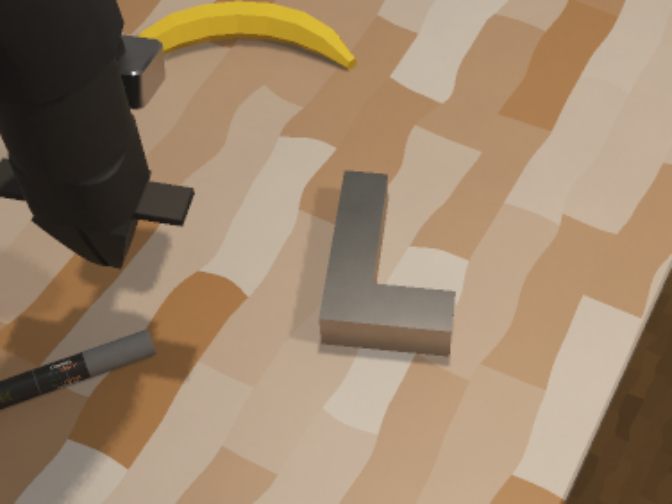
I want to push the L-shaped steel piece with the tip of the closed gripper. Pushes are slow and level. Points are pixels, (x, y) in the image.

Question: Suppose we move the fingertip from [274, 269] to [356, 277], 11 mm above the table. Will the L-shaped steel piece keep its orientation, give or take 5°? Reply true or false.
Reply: true
